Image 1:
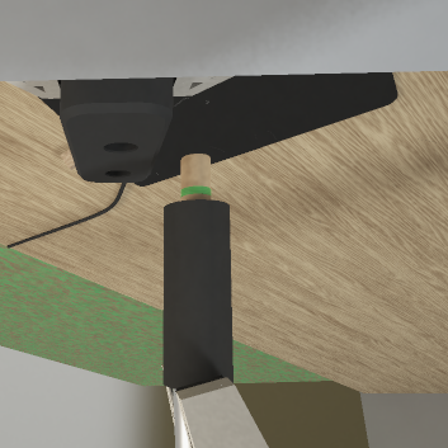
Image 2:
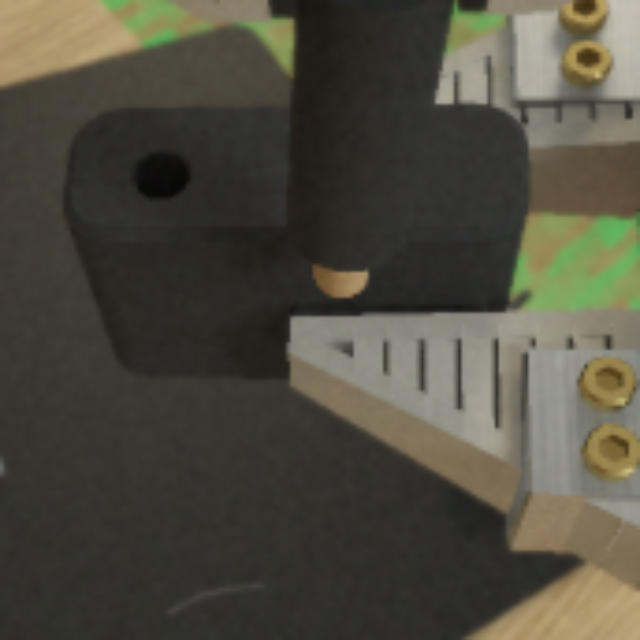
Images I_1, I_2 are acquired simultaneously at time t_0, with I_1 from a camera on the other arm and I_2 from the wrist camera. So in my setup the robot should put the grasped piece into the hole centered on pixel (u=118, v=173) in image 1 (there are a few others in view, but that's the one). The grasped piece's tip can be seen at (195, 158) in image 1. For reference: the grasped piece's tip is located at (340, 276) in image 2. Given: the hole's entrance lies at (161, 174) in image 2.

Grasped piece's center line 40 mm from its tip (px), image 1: (197, 374)
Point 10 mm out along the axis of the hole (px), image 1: (117, 214)
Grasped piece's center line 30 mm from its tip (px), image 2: (366, 69)
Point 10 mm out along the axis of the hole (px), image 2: (147, 113)
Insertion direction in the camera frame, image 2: [0.11, 0.41, 0.90]
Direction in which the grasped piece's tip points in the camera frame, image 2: [0.03, 0.41, 0.91]
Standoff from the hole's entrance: 2 mm
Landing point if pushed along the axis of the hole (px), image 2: (341, 286)
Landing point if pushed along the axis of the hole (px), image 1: (195, 148)
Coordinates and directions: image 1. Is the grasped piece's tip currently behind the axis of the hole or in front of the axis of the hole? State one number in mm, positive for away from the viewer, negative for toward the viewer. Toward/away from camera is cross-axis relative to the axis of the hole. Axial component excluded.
-19
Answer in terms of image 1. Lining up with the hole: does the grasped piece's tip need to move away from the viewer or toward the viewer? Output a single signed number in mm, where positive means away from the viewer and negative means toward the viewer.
19
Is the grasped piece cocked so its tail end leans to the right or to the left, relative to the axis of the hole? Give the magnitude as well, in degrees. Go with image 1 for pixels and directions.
0 degrees
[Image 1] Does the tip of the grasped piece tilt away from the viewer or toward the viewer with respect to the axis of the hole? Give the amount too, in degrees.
Away, 4 degrees
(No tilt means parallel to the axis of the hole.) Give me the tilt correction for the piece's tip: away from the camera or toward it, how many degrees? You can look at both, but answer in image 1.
Toward the camera, 4°
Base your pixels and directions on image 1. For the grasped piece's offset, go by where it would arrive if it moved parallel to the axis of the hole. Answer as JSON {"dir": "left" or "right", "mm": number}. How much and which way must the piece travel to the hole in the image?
{"dir": "left", "mm": 16}
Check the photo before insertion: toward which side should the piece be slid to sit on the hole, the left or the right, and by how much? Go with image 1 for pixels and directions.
The left, 16 mm
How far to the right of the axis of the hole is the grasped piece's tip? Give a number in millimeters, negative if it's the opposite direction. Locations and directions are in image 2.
17
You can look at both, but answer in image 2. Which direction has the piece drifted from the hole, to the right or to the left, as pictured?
It has drifted to the right.
